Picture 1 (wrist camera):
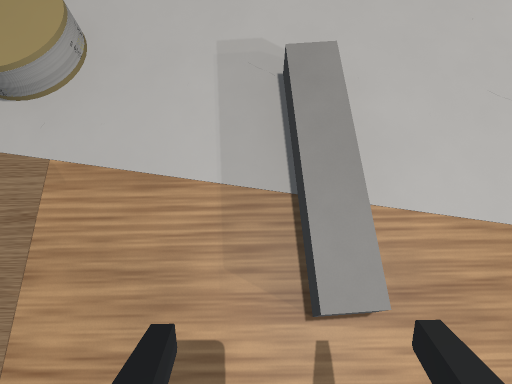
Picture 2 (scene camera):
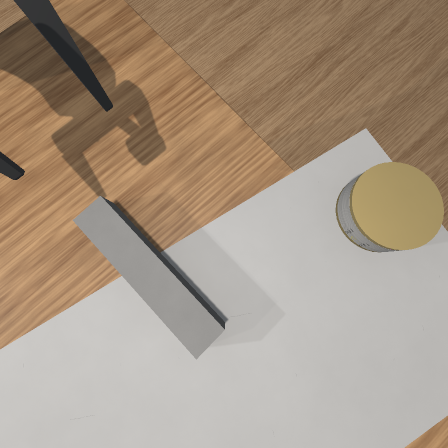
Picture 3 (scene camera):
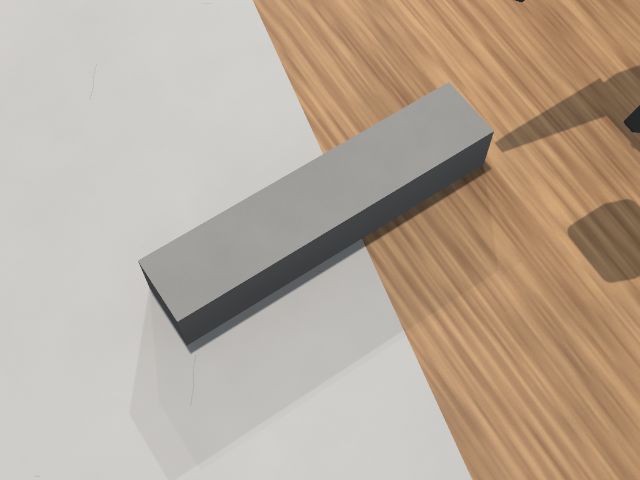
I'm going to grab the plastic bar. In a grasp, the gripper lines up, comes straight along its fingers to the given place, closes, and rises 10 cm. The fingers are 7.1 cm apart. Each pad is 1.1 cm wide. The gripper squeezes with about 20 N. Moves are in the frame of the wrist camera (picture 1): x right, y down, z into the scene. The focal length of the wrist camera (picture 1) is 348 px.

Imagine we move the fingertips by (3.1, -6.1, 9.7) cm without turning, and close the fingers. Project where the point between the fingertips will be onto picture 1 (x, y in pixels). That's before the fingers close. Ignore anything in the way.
(330, 159)

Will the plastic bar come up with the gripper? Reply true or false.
false

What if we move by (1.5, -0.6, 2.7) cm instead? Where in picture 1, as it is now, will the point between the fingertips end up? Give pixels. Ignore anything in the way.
(327, 288)

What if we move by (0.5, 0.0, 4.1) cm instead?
(296, 294)

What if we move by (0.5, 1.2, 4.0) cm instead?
(296, 322)

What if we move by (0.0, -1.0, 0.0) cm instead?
(293, 299)
